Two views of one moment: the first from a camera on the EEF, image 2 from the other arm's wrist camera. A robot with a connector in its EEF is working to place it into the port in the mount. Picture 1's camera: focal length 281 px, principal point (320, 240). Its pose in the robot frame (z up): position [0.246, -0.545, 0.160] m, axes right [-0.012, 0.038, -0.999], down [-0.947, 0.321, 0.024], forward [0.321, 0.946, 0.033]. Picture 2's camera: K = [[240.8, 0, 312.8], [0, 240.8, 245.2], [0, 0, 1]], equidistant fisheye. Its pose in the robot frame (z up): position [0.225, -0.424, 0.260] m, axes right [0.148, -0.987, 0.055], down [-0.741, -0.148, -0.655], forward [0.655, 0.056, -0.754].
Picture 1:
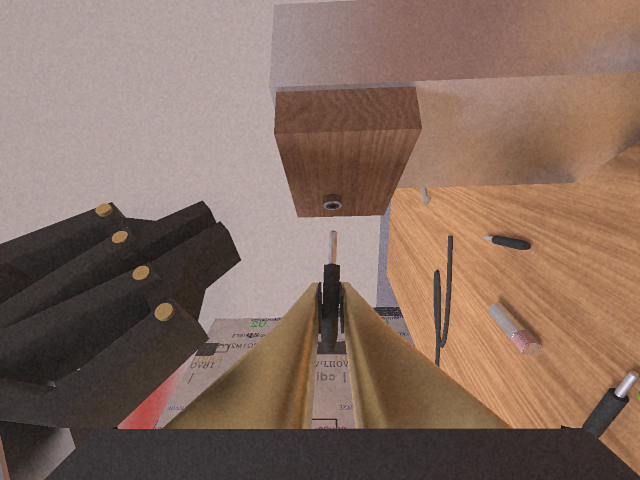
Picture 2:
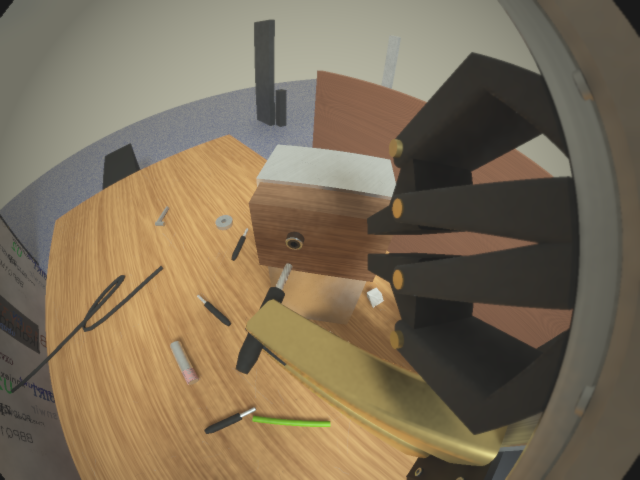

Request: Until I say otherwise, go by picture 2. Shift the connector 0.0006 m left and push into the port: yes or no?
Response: No. Tilt the connector's back end 8° right and 2° to the far side, pivoting on its tip. Then make that move, and guide it straight in.

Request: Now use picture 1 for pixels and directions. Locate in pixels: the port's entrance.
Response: (332, 206)

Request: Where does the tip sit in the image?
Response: (333, 231)

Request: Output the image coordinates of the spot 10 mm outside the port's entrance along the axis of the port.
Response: (333, 223)

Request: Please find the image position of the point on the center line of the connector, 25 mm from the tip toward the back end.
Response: (331, 278)

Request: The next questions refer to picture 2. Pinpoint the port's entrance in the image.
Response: (293, 244)

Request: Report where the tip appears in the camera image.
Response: (289, 265)

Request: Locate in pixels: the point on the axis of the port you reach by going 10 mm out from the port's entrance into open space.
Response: (290, 258)

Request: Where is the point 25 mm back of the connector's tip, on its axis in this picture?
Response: (271, 303)

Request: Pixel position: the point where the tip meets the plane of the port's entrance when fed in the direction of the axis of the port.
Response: (294, 244)

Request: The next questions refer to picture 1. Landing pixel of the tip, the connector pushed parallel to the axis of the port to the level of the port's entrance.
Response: (332, 205)
